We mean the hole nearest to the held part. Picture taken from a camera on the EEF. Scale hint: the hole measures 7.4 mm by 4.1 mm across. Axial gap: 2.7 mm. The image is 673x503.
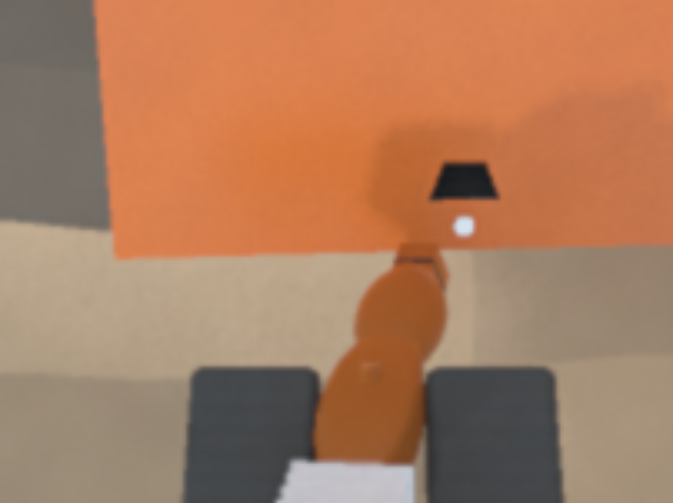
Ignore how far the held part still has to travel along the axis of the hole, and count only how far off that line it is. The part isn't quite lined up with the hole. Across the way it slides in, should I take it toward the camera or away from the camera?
toward
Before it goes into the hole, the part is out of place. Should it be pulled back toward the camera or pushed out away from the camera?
Pulled back
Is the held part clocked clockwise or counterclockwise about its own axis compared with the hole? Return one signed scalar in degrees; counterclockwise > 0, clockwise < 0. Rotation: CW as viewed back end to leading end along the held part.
1
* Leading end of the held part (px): [419, 257]
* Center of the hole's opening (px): [464, 180]
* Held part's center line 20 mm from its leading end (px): [395, 336]
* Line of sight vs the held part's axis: 23°
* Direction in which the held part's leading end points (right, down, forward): [0.13, -0.39, 0.91]
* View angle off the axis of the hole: 20°
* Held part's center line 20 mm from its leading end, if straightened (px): [435, 337]
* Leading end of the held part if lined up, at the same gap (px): [467, 189]
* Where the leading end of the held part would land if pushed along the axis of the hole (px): [417, 248]
